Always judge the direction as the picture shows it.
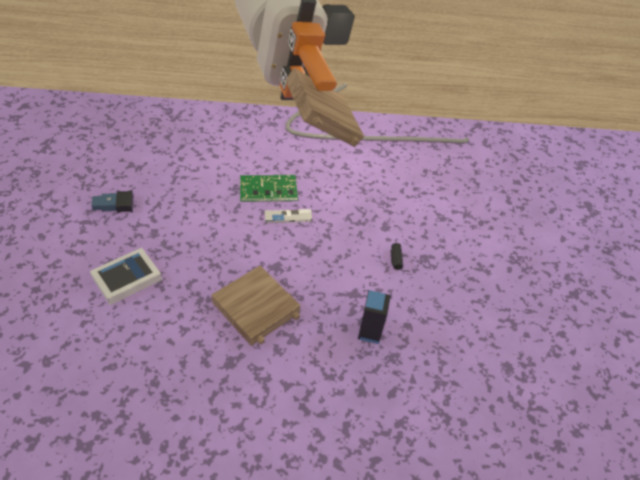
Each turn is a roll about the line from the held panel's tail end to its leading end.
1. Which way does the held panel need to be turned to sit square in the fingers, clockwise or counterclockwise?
counterclockwise

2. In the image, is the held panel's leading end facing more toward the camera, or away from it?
toward
